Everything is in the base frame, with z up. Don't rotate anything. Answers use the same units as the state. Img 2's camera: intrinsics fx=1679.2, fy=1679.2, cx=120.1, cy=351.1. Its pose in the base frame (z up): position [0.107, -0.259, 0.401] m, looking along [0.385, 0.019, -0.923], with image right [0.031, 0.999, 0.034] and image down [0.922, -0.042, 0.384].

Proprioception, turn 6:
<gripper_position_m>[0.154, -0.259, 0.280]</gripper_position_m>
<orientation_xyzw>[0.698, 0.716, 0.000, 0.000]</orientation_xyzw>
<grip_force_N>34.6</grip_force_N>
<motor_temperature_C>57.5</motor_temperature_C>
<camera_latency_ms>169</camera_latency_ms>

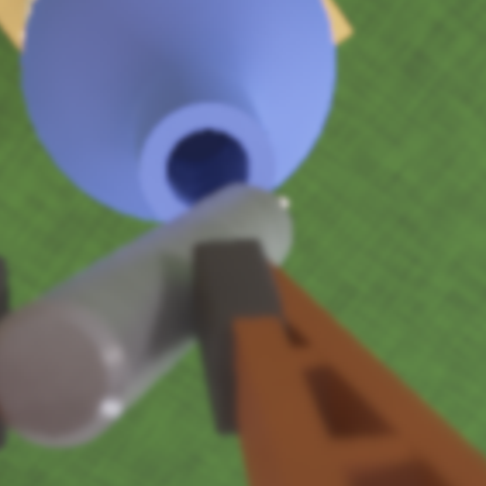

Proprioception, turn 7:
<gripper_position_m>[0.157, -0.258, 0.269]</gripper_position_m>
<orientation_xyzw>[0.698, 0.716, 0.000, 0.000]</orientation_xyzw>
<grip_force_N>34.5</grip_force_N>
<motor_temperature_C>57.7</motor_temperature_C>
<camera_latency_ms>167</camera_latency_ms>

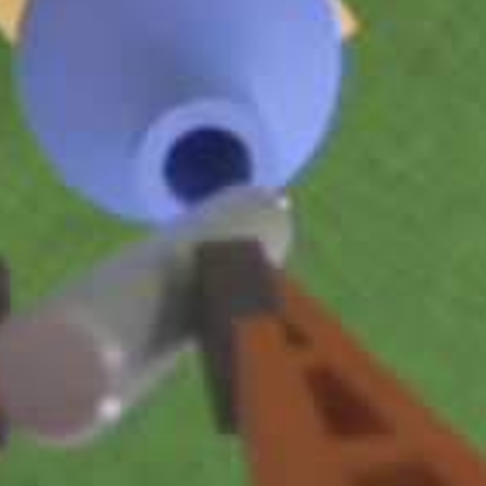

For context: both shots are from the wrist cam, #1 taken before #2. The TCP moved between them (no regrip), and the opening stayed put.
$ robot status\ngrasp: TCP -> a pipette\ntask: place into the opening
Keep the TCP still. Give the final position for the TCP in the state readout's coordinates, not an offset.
[0.157, -0.258, 0.269]
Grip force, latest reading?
34.5 N
